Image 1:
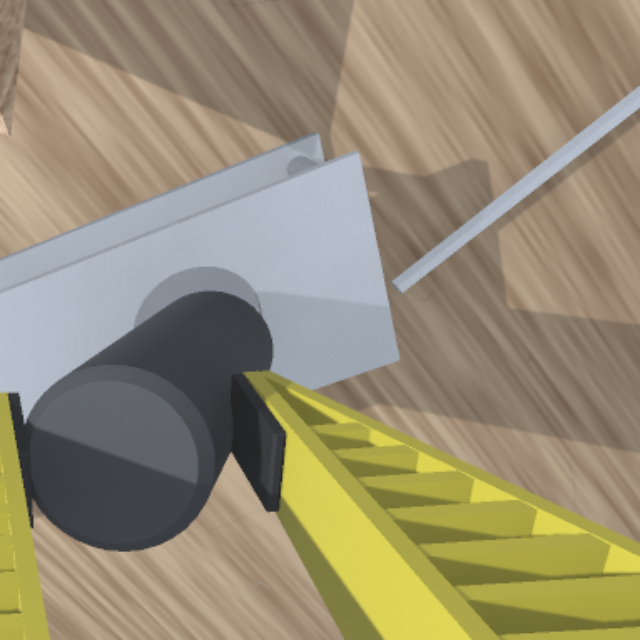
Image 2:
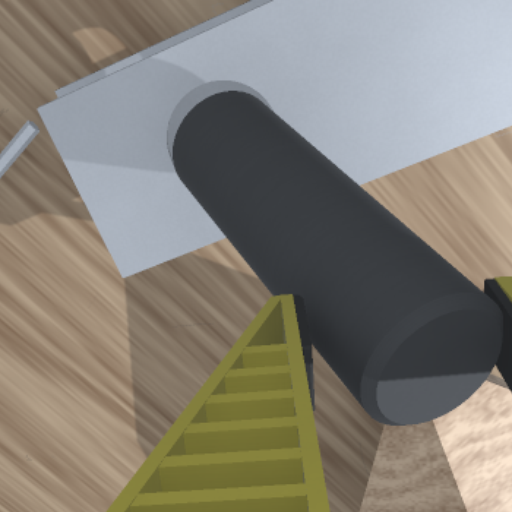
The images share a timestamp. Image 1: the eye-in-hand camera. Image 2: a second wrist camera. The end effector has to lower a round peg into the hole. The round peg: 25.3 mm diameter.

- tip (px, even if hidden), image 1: (208, 351)
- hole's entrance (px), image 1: (197, 327)
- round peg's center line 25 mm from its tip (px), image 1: (188, 373)
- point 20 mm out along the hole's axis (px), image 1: (221, 363)
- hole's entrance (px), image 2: (222, 138)
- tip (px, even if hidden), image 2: (221, 142)
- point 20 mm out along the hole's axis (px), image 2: (221, 160)
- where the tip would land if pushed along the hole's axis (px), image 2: (222, 132)
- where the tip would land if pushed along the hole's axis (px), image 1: (197, 334)

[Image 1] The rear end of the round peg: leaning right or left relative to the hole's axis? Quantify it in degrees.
23° left

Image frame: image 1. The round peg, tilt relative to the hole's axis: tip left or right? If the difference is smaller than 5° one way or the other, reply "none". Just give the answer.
right

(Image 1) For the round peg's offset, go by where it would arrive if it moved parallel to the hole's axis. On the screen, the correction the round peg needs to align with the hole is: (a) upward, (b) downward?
(a) upward

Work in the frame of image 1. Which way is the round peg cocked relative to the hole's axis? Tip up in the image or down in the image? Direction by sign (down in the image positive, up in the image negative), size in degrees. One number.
10

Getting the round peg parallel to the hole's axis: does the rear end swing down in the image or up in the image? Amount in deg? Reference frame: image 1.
10° down

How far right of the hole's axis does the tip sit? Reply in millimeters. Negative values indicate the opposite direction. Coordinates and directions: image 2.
-0.2
